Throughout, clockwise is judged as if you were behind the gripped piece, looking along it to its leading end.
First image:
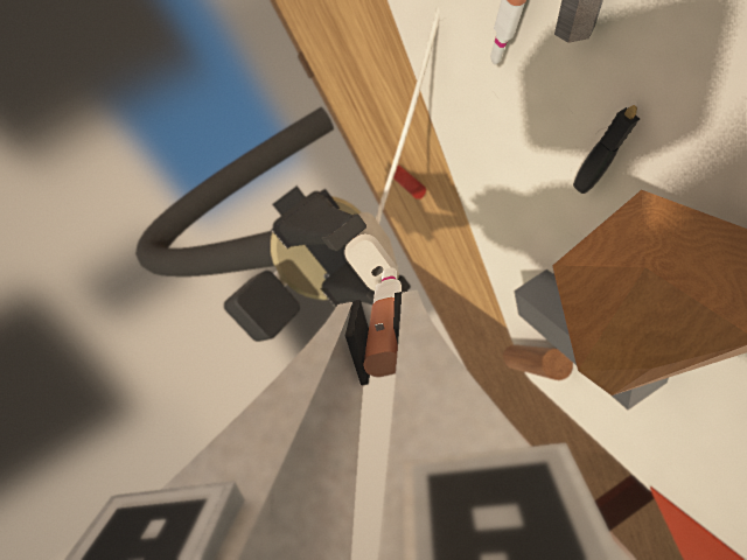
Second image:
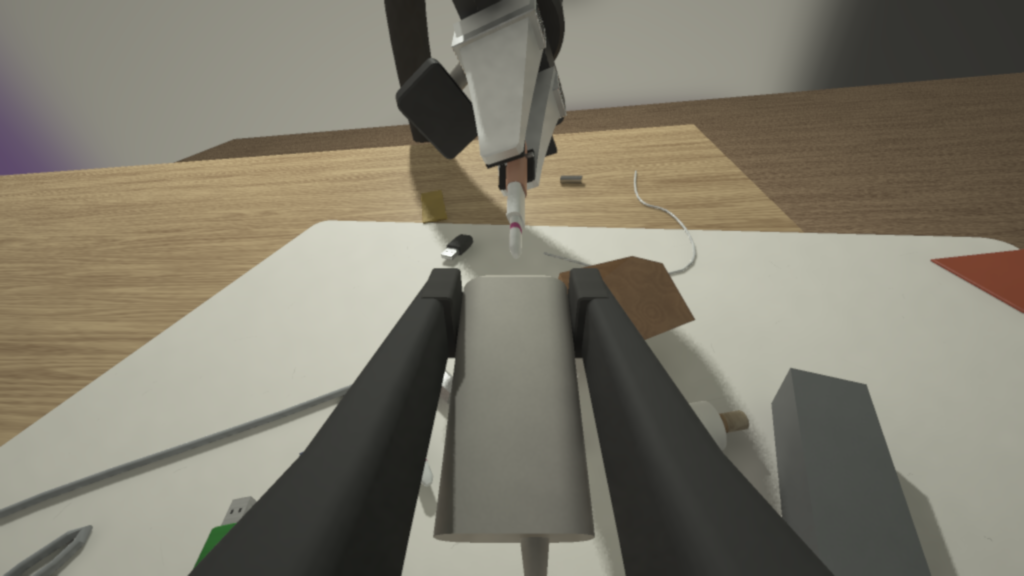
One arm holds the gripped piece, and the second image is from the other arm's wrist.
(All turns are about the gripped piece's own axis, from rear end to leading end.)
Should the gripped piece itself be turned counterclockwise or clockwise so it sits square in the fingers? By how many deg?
Clockwise, 4°
